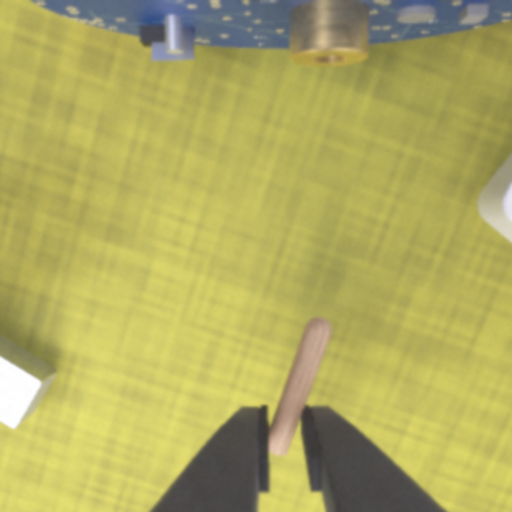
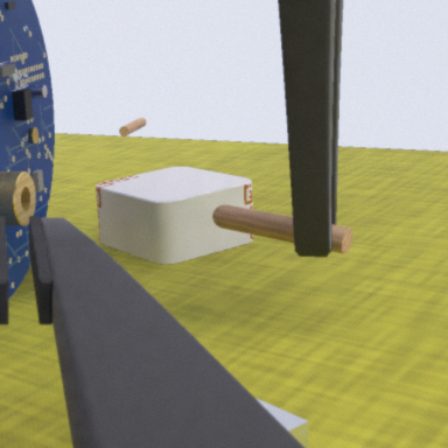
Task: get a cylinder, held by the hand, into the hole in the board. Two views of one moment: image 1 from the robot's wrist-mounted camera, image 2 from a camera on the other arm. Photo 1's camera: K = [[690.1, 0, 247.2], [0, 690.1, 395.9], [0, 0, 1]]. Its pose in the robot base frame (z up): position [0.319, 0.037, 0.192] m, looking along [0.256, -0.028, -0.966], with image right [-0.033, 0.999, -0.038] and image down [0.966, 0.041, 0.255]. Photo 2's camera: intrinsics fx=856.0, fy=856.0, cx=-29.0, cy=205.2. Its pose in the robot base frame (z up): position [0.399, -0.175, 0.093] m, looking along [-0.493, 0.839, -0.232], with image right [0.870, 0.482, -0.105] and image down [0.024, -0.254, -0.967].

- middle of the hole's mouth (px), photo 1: [329, 59]
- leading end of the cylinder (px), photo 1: [322, 317]
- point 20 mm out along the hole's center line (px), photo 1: [328, 159]
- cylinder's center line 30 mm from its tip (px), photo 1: [282, 429]
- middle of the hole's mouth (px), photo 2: [25, 198]
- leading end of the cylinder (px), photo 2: [214, 214]
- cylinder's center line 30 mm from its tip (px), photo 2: [324, 236]
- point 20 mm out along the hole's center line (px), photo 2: [89, 199]
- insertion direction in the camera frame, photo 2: [-0.89, -0.01, 0.45]
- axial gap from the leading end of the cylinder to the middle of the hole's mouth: 55.0 mm
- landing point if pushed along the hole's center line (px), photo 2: [26, 211]
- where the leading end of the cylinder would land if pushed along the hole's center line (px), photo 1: [325, 63]
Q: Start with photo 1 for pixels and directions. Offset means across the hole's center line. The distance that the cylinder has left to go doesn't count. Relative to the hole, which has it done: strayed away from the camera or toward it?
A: away
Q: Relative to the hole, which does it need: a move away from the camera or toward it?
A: toward
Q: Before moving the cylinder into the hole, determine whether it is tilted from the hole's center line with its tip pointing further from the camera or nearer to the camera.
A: nearer
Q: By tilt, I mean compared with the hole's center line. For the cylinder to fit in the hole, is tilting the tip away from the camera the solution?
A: Yes
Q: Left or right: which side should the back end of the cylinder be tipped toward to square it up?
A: Right
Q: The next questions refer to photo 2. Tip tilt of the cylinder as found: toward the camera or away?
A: As found, the tip is tilted 17° away from the camera.
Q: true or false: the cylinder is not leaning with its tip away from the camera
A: false
